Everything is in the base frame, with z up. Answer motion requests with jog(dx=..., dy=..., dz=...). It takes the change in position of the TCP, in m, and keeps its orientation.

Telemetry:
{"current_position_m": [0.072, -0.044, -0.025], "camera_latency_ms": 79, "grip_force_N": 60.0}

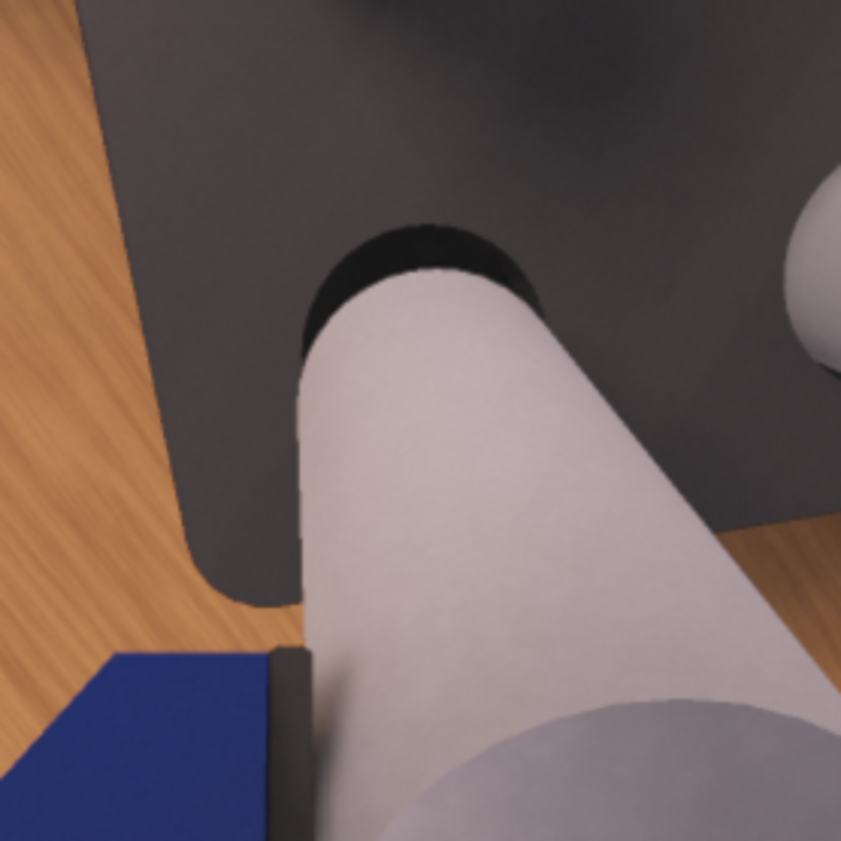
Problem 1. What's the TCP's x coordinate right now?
0.072 m

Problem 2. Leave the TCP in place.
jog(dx=0.000, dy=0.000, dz=0.000)

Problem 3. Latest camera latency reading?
79 ms
